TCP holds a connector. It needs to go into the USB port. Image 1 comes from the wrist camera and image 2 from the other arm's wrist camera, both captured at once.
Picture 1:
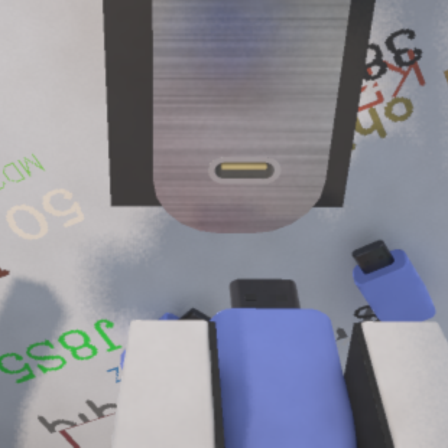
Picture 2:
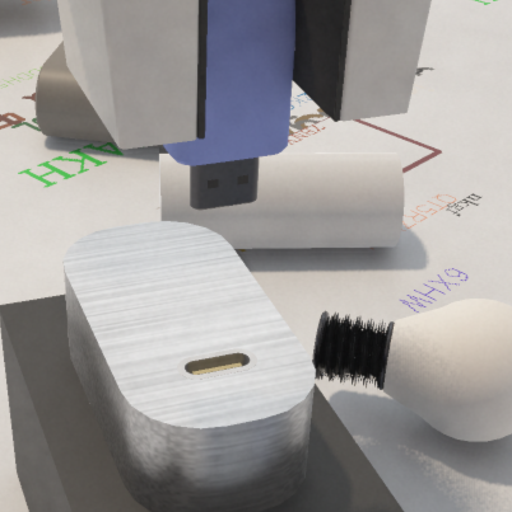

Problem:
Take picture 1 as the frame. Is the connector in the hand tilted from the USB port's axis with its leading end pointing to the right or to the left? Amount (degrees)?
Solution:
0°

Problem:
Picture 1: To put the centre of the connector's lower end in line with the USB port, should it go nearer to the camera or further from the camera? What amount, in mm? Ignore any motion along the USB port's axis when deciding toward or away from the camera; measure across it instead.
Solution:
0 mm
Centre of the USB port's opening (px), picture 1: (244, 170)
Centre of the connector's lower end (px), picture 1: (262, 284)
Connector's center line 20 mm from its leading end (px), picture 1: (282, 426)
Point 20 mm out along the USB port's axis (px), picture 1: (258, 265)
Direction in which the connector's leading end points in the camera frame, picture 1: [0.01, -0.54, 0.84]
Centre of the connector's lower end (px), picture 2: (223, 202)
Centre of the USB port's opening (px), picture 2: (217, 363)
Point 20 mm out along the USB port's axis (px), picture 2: (221, 229)
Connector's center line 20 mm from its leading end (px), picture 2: (228, 36)
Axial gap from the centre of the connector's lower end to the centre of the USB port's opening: 23 mm
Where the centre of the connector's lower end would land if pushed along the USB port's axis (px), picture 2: (218, 363)
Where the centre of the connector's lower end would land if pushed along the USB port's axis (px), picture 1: (245, 170)
